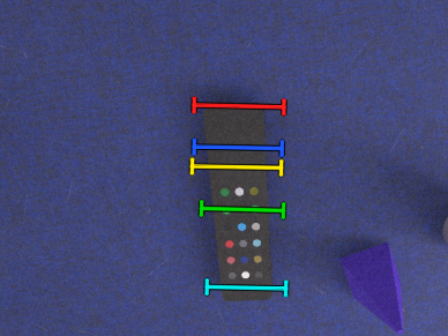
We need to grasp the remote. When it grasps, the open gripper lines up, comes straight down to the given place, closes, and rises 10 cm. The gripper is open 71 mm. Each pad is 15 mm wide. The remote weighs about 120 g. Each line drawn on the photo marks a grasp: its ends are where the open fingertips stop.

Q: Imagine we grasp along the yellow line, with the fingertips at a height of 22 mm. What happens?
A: The fingers miss it, and close on air.
